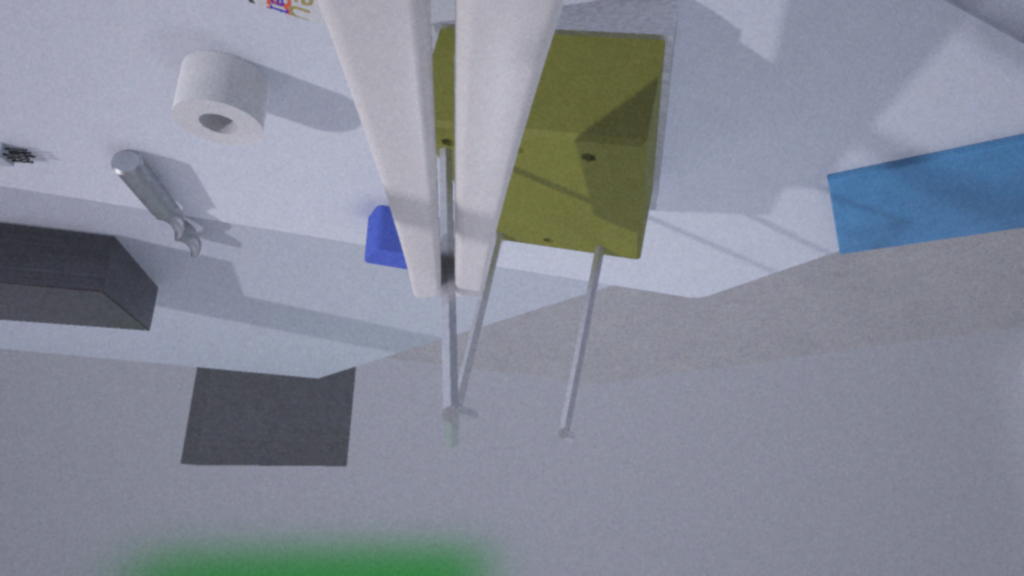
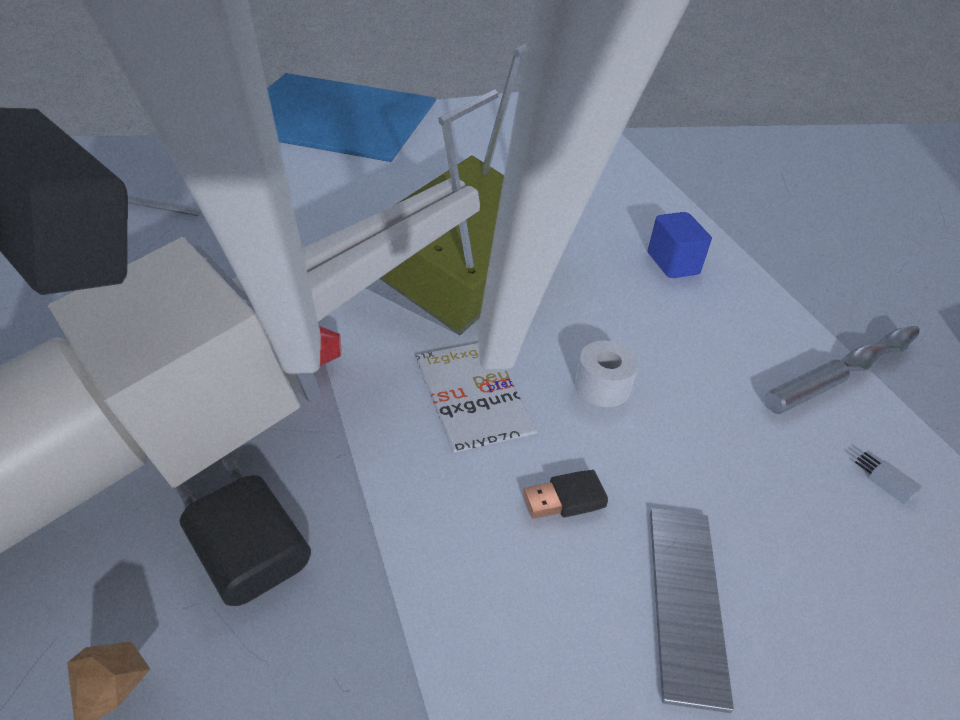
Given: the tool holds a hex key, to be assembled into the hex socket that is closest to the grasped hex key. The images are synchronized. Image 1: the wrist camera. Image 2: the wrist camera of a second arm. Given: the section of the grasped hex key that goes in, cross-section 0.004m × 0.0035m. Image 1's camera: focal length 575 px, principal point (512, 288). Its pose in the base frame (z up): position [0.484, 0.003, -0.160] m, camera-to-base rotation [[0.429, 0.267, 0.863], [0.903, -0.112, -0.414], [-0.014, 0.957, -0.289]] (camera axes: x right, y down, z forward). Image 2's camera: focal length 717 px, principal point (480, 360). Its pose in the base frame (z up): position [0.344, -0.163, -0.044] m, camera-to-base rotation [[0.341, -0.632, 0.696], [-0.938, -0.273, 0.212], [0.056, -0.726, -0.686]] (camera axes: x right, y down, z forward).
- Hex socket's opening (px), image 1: (448, 142)
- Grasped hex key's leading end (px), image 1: (445, 150)
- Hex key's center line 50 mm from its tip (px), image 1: (448, 315)
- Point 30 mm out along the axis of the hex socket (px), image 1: (420, 241)
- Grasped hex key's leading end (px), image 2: (469, 266)
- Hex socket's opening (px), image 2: (471, 270)
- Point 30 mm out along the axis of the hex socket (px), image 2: (486, 221)
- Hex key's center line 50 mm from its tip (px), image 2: (454, 173)
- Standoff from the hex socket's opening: 3.4 mm
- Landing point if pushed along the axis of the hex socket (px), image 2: (468, 271)
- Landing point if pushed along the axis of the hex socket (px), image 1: (448, 140)
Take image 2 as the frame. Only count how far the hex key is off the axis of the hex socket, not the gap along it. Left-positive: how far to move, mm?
-1.2 mm
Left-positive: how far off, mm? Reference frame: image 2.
1.2 mm
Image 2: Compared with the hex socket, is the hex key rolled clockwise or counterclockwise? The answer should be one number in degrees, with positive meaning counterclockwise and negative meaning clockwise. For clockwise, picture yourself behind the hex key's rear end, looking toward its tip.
-15
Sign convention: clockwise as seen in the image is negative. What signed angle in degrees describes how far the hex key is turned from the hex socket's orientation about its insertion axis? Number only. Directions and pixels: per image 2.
-15
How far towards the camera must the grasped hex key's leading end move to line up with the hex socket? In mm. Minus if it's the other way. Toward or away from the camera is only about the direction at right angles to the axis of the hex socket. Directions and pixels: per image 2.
-1.1
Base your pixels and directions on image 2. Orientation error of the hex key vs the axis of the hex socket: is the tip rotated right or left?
Right
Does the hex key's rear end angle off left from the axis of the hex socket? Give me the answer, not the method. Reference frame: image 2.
Yes
